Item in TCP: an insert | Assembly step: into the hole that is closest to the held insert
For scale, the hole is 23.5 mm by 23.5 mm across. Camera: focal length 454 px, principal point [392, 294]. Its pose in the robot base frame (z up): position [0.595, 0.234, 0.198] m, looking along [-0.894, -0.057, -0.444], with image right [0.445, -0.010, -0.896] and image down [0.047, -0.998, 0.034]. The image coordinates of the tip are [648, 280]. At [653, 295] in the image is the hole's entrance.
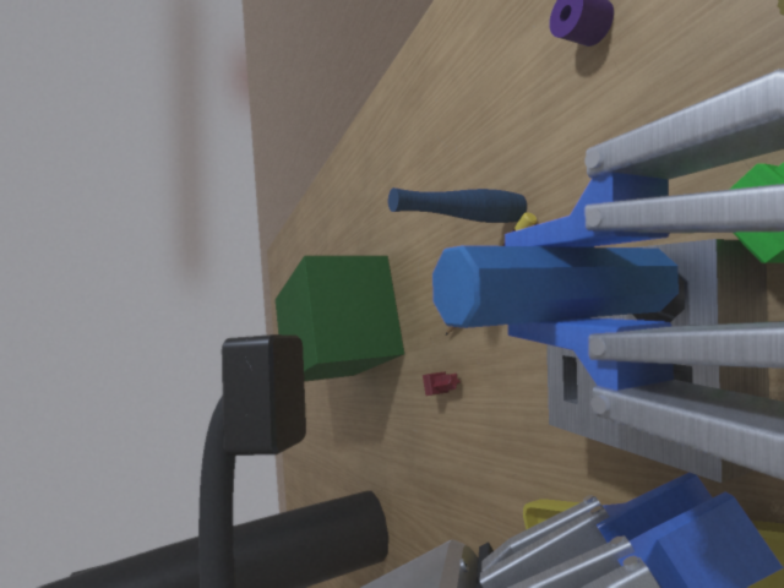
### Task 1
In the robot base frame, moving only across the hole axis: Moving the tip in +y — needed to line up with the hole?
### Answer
no

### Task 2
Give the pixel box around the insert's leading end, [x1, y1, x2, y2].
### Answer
[623, 251, 677, 308]

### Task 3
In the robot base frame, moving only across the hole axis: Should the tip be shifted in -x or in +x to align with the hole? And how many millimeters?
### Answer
-x, 1.6 mm

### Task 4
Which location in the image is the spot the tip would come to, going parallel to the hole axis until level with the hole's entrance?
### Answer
[657, 279]

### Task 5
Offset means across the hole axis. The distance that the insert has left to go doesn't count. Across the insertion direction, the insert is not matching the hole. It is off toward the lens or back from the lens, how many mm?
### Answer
Toward the lens, 2.1 mm.

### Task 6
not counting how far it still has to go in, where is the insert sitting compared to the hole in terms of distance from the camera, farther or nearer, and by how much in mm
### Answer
nearer, 2.1 mm

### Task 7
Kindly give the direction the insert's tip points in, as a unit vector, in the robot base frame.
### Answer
[0.00, 0.00, -1.00]

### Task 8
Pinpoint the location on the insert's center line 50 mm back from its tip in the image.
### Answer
[549, 283]

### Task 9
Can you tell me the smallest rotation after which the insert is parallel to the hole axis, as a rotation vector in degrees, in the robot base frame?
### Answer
[0, 0, 0]

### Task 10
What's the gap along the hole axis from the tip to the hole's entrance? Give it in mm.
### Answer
5.2 mm

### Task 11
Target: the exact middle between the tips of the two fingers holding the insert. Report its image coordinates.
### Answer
[532, 284]

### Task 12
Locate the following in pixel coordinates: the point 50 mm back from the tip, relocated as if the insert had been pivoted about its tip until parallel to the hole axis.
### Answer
[549, 283]

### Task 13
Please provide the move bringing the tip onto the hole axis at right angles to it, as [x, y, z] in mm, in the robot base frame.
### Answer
[-1.6, -5.9, 0.0]

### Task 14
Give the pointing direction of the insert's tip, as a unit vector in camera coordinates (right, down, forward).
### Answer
[0.90, -0.04, 0.44]

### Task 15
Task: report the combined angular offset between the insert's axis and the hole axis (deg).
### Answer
0°
